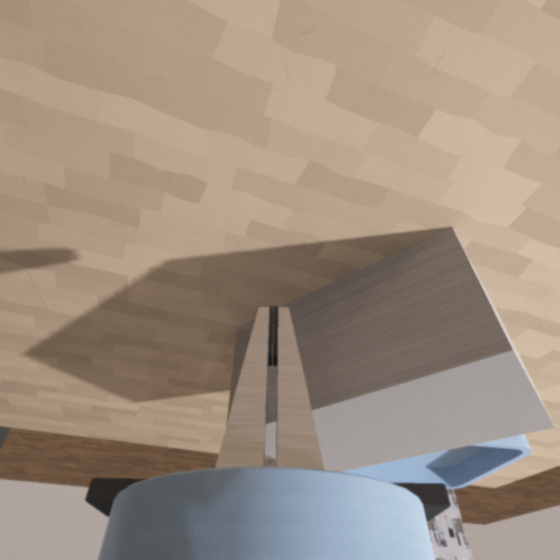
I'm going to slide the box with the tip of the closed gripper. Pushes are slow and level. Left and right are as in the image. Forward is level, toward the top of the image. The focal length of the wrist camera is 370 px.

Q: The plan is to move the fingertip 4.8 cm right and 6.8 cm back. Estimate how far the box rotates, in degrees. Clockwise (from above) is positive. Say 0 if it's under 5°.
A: 0

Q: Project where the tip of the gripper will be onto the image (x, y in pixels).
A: (363, 388)

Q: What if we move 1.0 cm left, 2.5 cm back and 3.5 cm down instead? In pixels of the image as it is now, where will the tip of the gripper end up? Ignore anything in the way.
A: (255, 289)

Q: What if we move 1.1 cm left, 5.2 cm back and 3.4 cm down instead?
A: (256, 321)

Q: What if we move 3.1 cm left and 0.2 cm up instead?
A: (200, 314)

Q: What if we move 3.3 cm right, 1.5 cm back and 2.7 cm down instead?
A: (341, 288)

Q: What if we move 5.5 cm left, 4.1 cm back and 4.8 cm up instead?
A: (140, 463)

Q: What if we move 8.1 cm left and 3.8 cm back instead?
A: (110, 358)

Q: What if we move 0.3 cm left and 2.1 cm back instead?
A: (267, 339)

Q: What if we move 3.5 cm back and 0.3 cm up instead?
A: (274, 361)
